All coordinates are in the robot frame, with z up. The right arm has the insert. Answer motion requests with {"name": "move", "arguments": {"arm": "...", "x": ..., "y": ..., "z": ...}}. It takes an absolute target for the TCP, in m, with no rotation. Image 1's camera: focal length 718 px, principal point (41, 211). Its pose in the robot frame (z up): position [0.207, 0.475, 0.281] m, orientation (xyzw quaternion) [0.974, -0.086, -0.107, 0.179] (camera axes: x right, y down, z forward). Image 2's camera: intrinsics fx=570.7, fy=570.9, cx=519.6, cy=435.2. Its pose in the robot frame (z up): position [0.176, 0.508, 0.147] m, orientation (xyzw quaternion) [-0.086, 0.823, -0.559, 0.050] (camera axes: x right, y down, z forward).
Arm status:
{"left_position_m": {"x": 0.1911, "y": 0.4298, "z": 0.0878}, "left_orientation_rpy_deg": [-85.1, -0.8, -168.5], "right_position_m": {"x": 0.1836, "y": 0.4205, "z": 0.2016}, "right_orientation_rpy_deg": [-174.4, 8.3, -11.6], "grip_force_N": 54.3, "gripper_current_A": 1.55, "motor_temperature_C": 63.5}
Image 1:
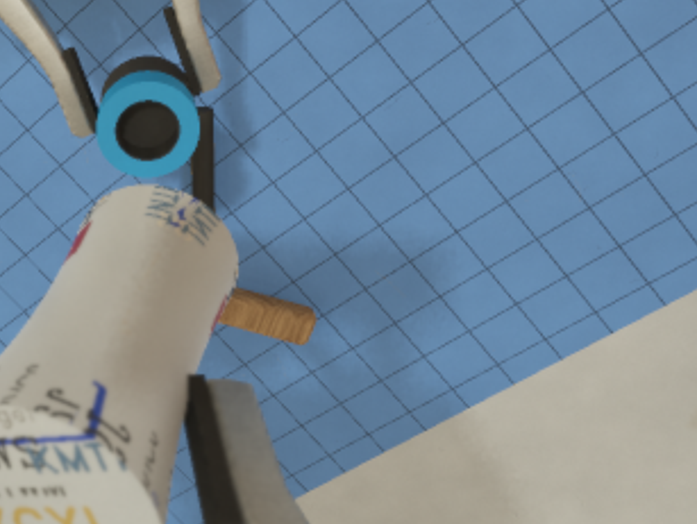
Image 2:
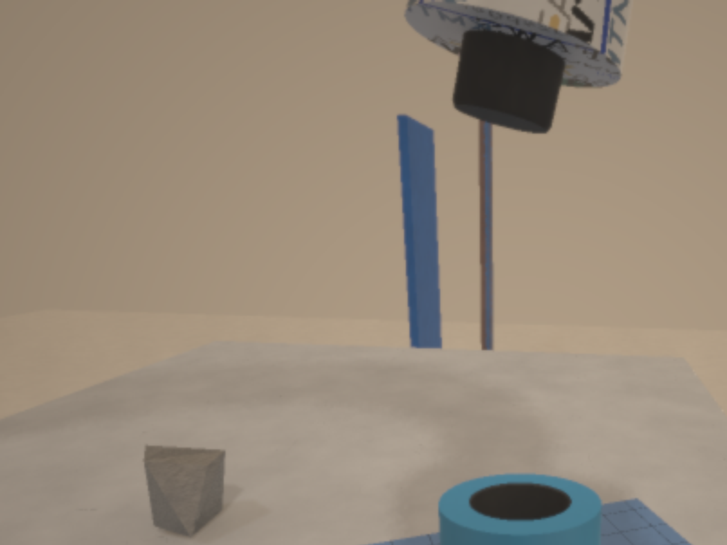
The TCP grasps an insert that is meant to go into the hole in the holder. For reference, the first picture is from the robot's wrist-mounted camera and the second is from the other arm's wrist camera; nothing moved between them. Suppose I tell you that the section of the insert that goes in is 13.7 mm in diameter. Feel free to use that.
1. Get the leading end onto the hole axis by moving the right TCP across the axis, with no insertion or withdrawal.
{"name": "move", "arguments": {"arm": "right", "x": 0.1809, "y": 0.4209, "z": 0.2017}}
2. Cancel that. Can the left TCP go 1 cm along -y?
{"name": "move", "arguments": {"arm": "left", "x": 0.1911, "y": 0.4198, "z": 0.0878}}
